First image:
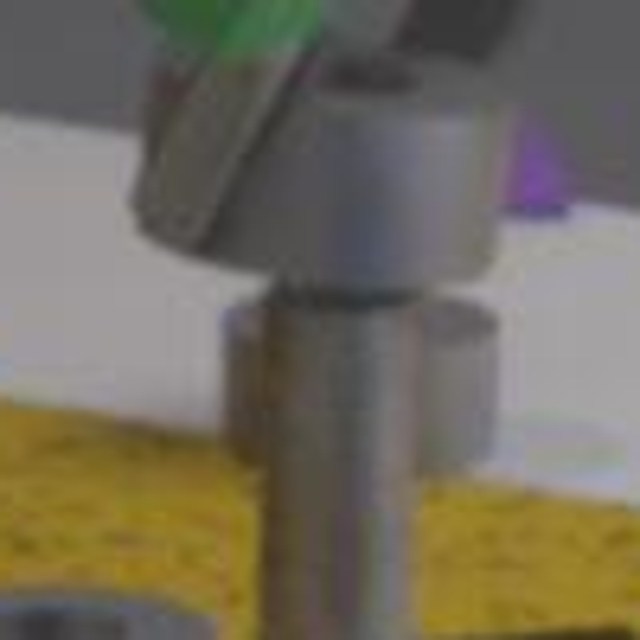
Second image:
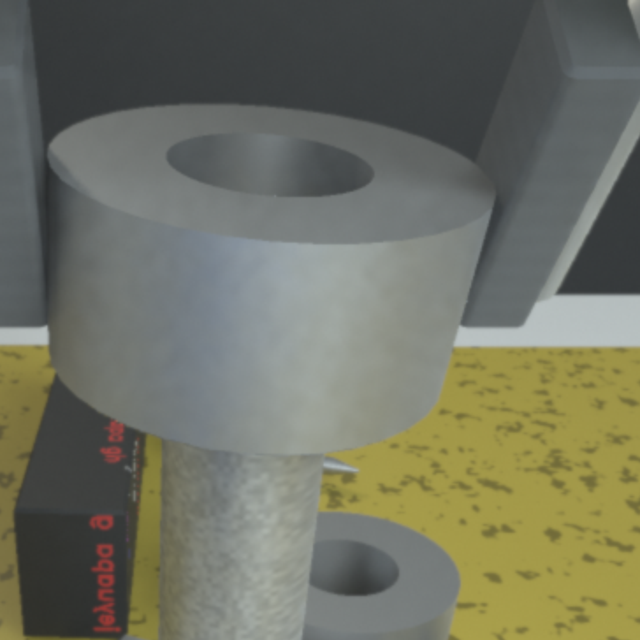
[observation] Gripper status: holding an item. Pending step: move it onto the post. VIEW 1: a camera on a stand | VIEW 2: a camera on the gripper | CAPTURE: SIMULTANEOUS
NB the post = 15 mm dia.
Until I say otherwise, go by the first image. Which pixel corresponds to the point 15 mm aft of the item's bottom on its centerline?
(332, 87)

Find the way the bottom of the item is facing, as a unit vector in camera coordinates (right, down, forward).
[-0.12, 0.90, 0.41]

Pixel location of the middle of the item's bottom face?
(314, 243)

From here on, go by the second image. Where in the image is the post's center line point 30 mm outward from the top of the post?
(272, 26)

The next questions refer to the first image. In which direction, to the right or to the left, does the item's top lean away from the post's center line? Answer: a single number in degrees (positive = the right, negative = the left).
6

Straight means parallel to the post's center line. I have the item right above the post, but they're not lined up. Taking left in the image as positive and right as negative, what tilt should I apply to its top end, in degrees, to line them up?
6°

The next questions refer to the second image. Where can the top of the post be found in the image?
(245, 414)

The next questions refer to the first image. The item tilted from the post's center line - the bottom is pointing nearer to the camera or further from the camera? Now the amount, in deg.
0°

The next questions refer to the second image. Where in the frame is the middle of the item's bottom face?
(243, 354)

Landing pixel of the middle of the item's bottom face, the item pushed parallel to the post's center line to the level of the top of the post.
(240, 402)

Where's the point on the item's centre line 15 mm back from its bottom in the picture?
(267, 178)

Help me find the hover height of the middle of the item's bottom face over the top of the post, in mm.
5 mm

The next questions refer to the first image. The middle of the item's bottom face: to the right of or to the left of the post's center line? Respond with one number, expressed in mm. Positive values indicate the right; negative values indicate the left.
-2

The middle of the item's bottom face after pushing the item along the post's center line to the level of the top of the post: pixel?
(314, 291)

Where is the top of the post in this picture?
(337, 294)

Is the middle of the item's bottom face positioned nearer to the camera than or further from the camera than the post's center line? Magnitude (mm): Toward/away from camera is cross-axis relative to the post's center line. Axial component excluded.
further, 1 mm

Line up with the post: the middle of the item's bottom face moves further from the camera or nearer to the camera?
nearer

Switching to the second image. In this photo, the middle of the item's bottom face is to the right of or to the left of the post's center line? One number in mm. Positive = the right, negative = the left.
0

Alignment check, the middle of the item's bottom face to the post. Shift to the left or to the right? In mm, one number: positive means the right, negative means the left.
0
